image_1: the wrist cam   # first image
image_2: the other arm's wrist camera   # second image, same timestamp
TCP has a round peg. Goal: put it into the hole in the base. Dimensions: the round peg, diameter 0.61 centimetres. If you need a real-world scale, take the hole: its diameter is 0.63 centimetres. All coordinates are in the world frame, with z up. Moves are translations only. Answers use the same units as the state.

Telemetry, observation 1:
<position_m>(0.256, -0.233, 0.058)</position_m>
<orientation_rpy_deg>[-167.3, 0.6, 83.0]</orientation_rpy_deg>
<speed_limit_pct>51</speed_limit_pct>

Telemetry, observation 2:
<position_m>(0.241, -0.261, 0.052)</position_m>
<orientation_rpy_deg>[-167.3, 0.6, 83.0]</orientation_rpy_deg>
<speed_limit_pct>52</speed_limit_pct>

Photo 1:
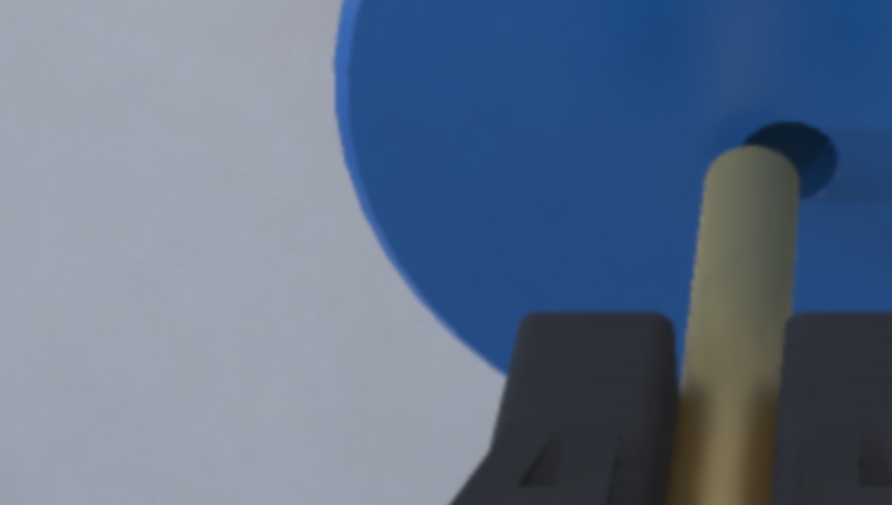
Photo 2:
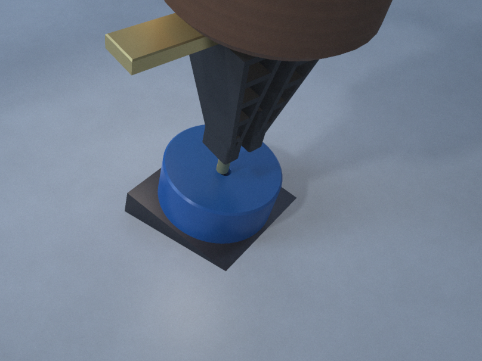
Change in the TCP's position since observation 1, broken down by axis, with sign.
(-0.015, -0.028, -0.006)
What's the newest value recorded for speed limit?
52%
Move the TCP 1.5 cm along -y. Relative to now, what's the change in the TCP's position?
(0.000, -0.015, 0.000)
